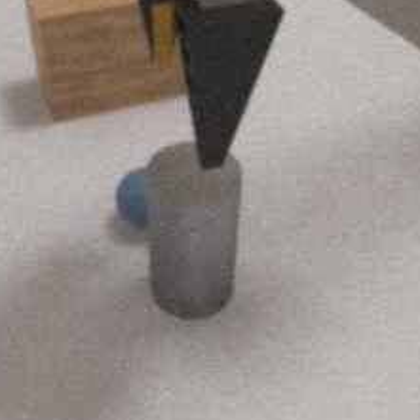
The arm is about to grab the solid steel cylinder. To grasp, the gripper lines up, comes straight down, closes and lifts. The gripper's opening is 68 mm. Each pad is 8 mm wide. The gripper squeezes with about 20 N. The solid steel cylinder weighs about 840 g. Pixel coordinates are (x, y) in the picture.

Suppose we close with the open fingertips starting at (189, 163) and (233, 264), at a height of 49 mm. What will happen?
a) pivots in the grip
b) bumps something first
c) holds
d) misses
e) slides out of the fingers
c
